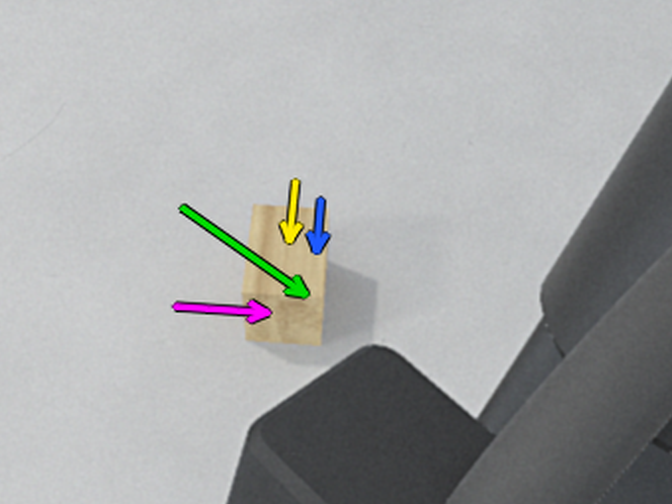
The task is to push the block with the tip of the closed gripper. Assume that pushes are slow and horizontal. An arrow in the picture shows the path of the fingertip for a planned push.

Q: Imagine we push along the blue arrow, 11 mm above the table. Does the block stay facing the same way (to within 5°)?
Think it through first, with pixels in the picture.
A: The push goes from (320, 200) to (316, 250).
In the picture, it goes mostly down.
The center of mass is at (287, 275). Projected to the push's height, it's at (287, 283).
The push's line passes right of the center of mass.
Pushing down, right of the center of mass, turns it clockwise.
Answer: No
